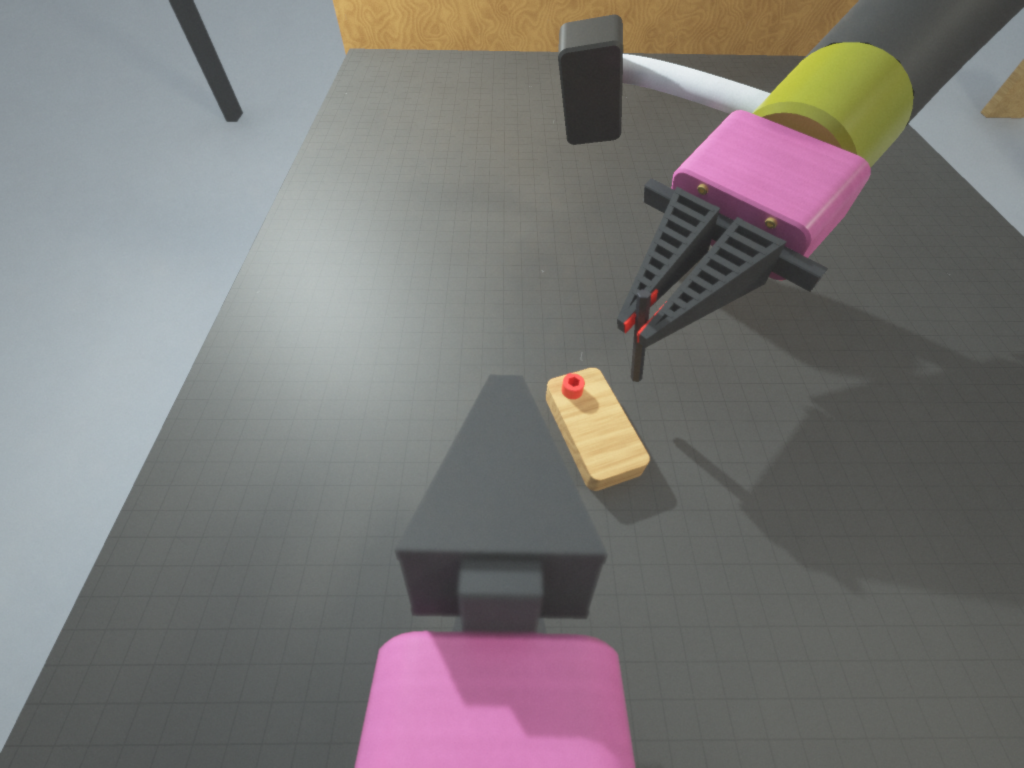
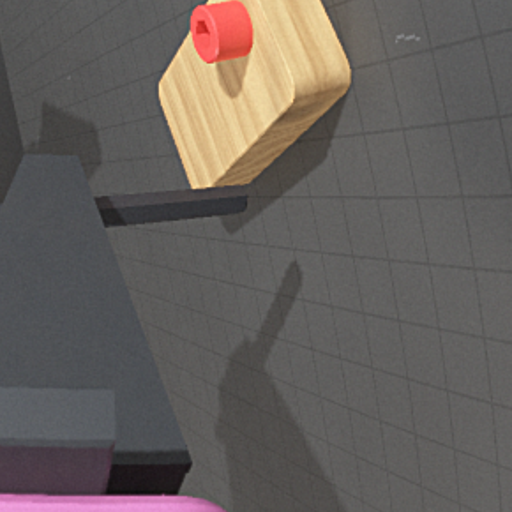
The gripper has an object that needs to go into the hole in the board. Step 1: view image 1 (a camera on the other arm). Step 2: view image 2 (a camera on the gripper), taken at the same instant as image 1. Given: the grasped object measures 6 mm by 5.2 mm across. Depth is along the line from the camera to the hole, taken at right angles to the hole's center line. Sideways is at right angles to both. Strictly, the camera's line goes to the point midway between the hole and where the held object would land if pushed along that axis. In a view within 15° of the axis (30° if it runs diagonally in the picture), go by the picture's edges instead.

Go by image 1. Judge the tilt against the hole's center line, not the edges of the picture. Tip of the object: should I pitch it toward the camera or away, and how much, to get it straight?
Away, 2°
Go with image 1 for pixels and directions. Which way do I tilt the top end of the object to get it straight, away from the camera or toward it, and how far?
Toward the camera, 2 degrees
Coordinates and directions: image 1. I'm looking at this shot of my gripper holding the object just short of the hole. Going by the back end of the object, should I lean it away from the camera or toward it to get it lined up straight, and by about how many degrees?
Toward the camera, 2°
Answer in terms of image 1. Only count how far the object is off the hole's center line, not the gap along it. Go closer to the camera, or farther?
Closer.
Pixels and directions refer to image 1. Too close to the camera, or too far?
Too far.
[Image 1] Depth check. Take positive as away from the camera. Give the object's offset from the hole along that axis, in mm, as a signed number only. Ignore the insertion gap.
+13.5
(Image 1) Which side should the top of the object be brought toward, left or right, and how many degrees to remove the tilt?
Right, 11°
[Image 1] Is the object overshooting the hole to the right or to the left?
right
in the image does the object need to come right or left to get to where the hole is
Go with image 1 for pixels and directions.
left
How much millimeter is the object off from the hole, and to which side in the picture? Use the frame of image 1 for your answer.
30.0 mm to the right
